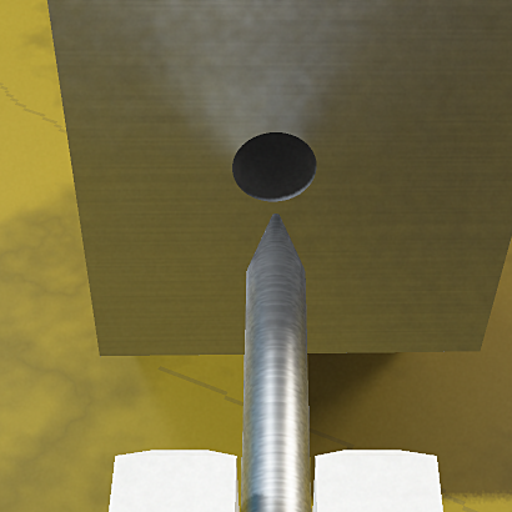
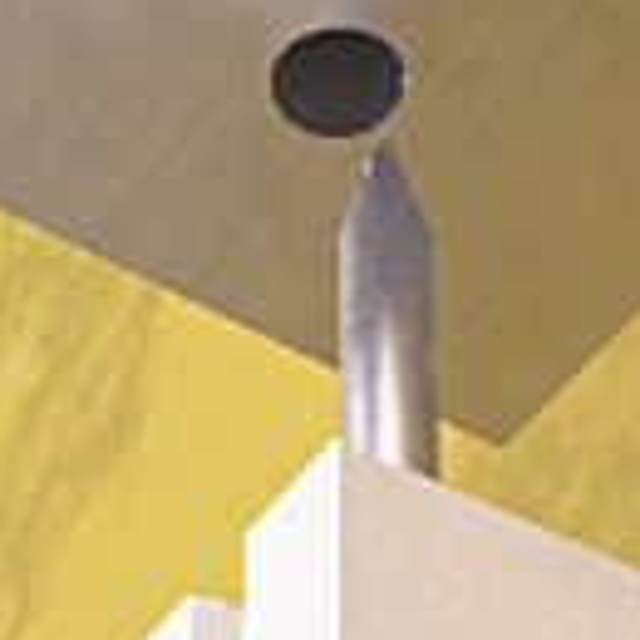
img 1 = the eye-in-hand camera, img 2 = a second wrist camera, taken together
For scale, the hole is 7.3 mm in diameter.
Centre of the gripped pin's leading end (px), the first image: (275, 216)
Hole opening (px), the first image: (274, 168)
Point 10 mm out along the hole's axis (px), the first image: (280, 246)
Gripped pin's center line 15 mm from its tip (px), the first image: (275, 343)
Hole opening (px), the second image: (338, 83)
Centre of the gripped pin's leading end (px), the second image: (384, 144)
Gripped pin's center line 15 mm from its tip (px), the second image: (388, 350)
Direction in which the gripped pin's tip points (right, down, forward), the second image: [-0.04, -0.82, 0.58]
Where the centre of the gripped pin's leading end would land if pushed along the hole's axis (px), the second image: (381, 105)
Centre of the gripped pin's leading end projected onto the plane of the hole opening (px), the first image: (274, 193)

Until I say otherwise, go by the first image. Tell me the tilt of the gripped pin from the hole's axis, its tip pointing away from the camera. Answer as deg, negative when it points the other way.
0.5

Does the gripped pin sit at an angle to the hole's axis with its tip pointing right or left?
Right

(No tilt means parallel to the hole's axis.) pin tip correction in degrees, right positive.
-2.7

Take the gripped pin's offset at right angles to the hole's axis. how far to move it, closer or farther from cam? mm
closer, 2.7 mm

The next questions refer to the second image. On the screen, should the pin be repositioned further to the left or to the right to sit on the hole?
It should be repositioned further to the left.

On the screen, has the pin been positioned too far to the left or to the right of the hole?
It has been positioned too far to the right.
